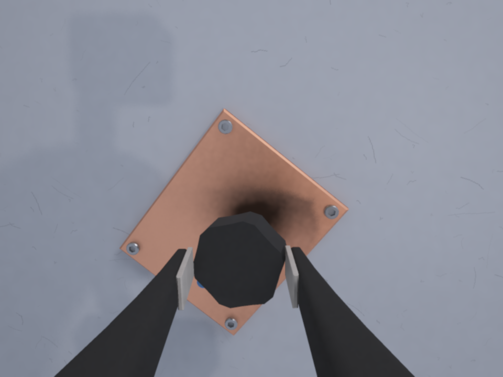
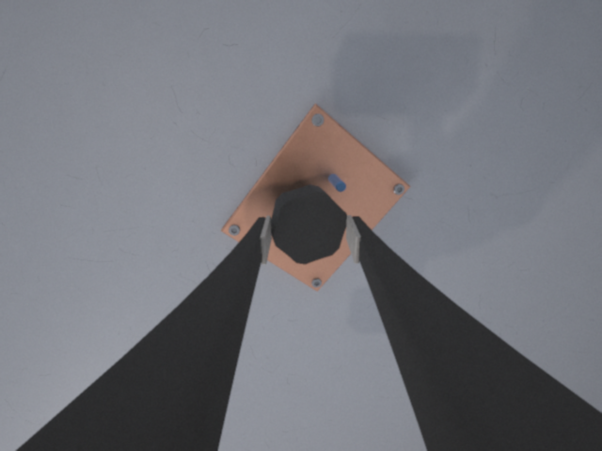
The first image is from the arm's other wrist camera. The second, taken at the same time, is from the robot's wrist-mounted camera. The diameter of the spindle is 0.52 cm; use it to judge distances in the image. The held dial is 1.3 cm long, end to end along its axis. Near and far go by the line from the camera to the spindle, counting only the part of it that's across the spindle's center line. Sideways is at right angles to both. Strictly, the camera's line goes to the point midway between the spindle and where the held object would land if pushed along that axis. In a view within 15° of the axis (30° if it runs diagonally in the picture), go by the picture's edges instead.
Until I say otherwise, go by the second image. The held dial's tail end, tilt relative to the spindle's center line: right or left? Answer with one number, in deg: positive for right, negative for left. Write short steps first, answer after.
Leading end at [304, 219]
10 mm back along its center line: [309, 226]
If it were straight, that would be at [307, 227]
The difference has a component of 2.1 px right
At about 2.18 px/mm, that's 2.1 / 2.18 = 1.0 mm
Its tail end leans asin(1.0 / 10) = 6° that way, so its leading end points left
So: 6

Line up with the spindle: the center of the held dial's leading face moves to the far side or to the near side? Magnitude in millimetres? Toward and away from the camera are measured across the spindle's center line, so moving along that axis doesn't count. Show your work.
The second image: leading end at [304, 219], spindle at [341, 187]
The first image: leading end at [244, 252], spindle at [202, 283]
Let g be the gap along the axis, d the offset away from the second image's camera, and s the offset to the right in the second image
s ≈ -23.3 mm
In the second image it looks -0.7 mm out along the axis: 0.34 g + 0.92 d + 0.21 s = -0.7
In the first image it looks -17.7 mm out along the axis: 0.49 g - 0.48 d + 0.73 s = -17.7
Solving: g = 2.2 mm, d = 3.7 mm
So: 3.7 mm to the near side
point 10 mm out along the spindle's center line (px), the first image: [196, 294]
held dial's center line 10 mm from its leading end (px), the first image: [238, 262]
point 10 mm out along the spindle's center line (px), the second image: [346, 192]
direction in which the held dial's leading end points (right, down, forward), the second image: [-0.23, -0.35, 0.91]
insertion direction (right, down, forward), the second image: [-0.11, -0.36, 0.92]
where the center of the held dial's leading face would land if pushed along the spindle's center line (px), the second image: [303, 218]
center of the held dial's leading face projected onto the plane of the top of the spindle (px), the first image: [245, 250]

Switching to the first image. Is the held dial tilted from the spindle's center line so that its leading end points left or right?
right

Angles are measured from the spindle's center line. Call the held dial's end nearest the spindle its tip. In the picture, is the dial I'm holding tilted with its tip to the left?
No
